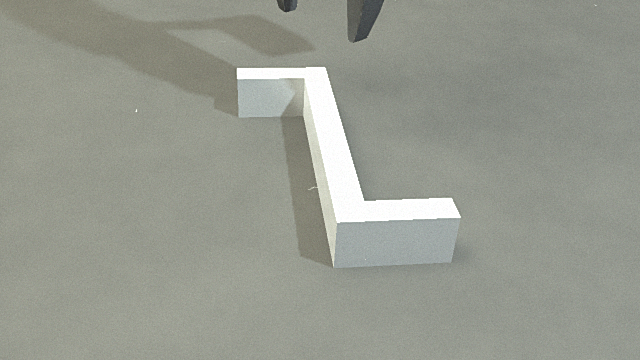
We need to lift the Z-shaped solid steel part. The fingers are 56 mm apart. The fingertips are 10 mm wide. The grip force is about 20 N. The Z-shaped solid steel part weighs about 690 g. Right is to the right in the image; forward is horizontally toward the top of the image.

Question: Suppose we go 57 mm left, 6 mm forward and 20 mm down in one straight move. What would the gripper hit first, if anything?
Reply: Nothing
